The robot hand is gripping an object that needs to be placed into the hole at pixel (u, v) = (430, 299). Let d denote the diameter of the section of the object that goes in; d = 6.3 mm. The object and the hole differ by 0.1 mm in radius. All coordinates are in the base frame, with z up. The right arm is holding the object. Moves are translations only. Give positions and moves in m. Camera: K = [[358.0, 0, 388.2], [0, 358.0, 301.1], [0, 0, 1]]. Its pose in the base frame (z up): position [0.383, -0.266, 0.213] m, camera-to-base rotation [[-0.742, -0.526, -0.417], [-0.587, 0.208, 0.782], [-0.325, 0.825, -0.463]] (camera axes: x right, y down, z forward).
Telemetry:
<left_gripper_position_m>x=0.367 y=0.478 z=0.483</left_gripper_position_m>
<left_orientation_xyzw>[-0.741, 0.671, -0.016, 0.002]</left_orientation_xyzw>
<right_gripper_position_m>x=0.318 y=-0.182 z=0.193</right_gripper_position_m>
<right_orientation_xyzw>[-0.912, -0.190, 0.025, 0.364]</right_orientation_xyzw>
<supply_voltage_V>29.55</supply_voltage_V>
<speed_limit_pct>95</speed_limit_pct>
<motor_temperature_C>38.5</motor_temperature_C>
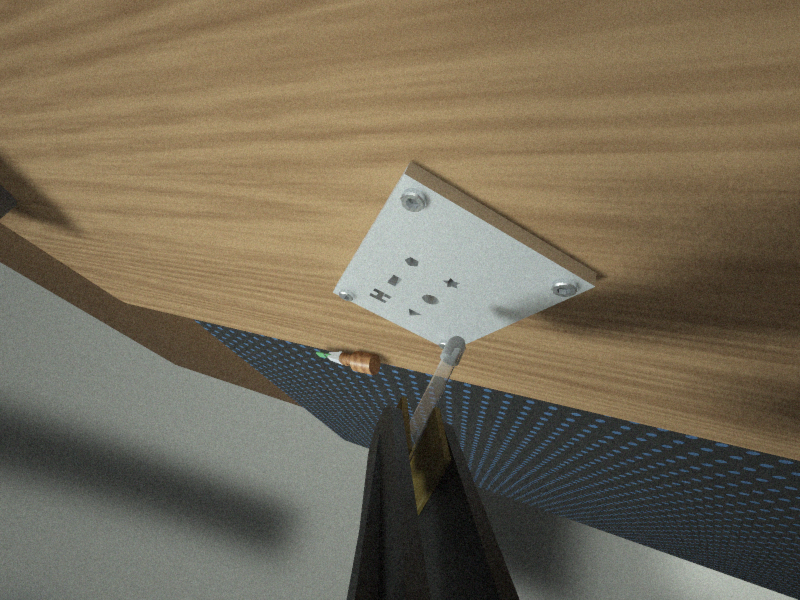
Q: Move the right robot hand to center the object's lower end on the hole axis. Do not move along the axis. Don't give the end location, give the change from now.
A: x=0.005 y=0.015 z=0.000
